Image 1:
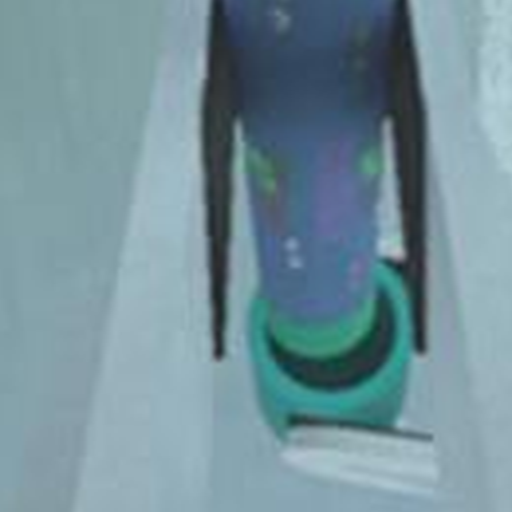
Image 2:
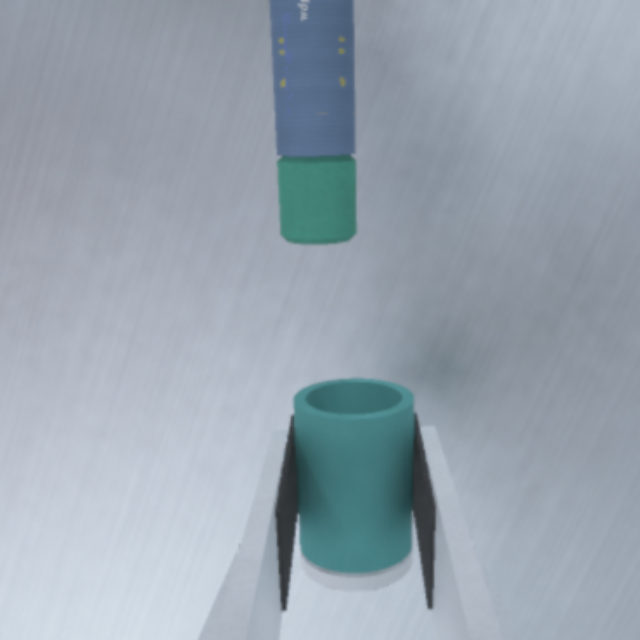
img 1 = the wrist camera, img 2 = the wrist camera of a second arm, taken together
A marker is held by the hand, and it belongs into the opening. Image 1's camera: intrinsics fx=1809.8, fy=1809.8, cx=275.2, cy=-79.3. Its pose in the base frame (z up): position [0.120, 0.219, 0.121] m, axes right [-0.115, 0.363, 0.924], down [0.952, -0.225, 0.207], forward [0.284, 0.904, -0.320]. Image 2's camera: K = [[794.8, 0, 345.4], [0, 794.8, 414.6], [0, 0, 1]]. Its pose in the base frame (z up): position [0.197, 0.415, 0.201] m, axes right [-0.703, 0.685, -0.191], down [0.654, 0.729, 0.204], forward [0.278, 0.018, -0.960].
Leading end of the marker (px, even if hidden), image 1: (318, 303)
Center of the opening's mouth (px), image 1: (330, 325)
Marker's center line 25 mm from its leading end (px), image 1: (316, 230)
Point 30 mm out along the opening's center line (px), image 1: (329, 250)
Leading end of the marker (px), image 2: (318, 239)
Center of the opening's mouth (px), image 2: (353, 397)
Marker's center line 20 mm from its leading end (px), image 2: (314, 109)
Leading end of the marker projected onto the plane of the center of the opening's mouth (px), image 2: (323, 396)
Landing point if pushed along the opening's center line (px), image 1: (320, 366)

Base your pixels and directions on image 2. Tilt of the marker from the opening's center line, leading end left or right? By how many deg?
0°

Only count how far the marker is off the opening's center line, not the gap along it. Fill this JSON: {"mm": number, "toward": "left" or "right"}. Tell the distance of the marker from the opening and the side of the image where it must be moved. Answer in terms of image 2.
{"mm": 5.3, "toward": "right"}

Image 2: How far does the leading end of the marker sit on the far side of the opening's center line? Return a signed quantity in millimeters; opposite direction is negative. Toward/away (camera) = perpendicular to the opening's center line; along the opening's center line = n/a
0.6

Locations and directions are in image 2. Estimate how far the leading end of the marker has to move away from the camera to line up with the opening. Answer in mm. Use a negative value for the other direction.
-0.6
